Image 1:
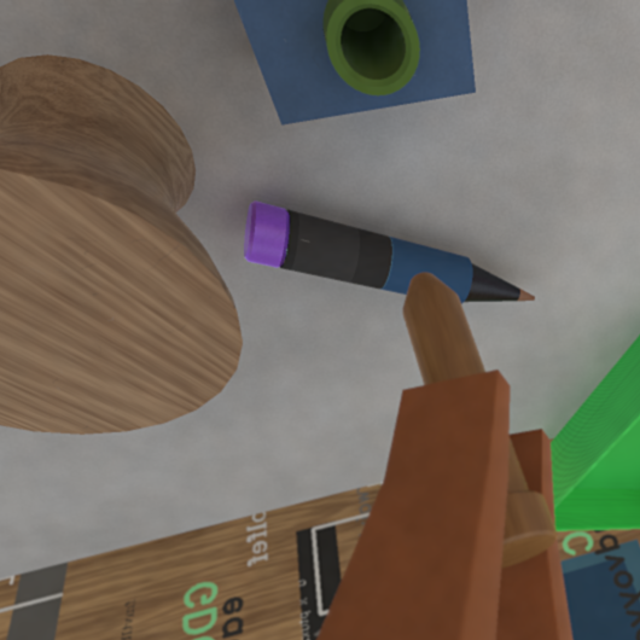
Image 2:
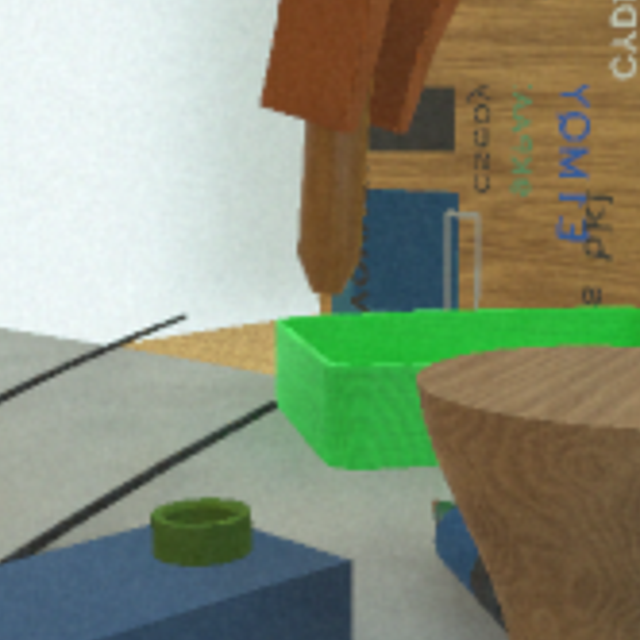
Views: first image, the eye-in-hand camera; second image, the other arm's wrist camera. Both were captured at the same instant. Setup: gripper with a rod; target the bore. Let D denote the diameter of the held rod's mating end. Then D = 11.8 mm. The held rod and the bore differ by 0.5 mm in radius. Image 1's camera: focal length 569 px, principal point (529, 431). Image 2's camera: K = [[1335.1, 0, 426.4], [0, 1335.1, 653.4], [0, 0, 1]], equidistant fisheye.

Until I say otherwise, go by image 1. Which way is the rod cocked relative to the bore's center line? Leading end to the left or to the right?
left
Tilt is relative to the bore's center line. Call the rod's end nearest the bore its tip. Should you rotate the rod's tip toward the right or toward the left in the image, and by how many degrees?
Toward the right, 2.1°
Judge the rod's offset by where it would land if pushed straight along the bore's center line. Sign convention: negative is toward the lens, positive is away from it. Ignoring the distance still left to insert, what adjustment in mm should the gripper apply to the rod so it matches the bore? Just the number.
-29.1
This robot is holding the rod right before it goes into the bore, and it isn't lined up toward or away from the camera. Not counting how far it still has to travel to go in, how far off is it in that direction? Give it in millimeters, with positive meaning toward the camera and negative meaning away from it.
-29.1 mm
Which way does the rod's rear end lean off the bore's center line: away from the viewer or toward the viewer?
away
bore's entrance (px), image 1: (374, 47)
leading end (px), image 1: (423, 281)
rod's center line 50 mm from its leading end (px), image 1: (494, 497)
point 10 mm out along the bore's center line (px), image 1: (381, 69)
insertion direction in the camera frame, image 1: [-0.28, -0.79, 0.54]
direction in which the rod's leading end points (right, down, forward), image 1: [-0.32, -0.85, 0.42]
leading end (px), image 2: (326, 294)
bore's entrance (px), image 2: (200, 511)
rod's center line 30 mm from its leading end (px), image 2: (336, 134)
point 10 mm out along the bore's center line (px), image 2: (198, 457)
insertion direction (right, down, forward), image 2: [0.00, 0.92, 0.38]
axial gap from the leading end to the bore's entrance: 36.5 mm
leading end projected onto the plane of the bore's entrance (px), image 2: (329, 482)
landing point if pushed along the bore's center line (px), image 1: (396, 184)
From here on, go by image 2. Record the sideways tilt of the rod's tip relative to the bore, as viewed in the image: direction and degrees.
Left, 4.3°
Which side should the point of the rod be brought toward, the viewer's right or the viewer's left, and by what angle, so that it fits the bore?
The viewer's right, 4.3°
